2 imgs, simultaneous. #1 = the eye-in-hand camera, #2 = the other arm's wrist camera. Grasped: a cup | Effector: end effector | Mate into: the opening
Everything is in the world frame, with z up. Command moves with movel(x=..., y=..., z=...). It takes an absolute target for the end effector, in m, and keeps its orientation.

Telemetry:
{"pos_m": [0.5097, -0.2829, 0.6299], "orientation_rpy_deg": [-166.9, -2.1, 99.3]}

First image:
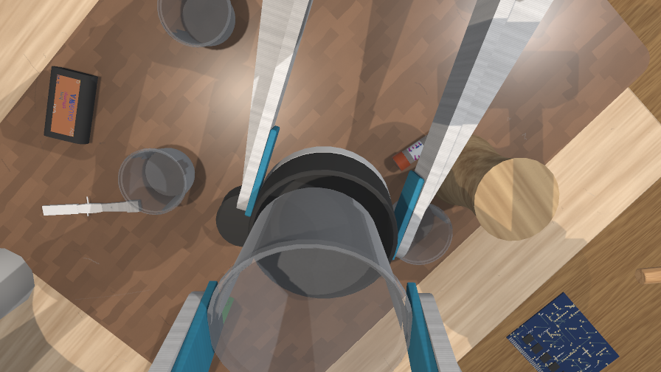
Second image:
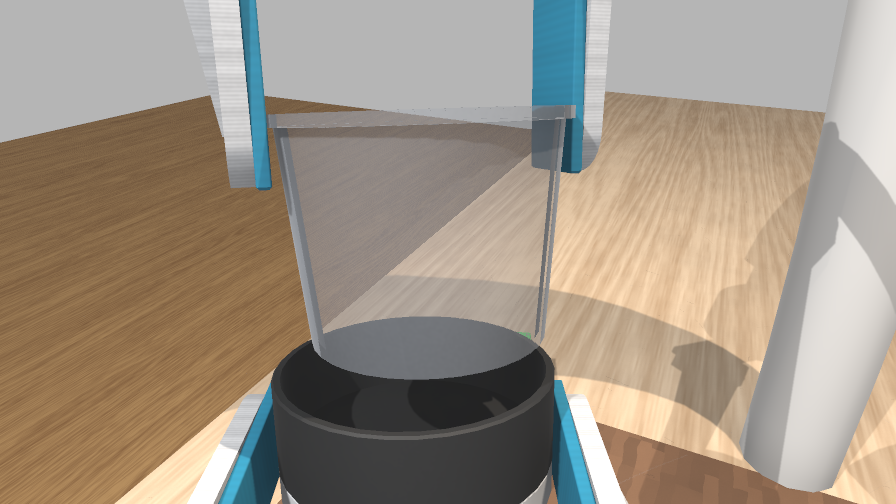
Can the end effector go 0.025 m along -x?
movel(x=0.4847, y=-0.2829, z=0.6299)
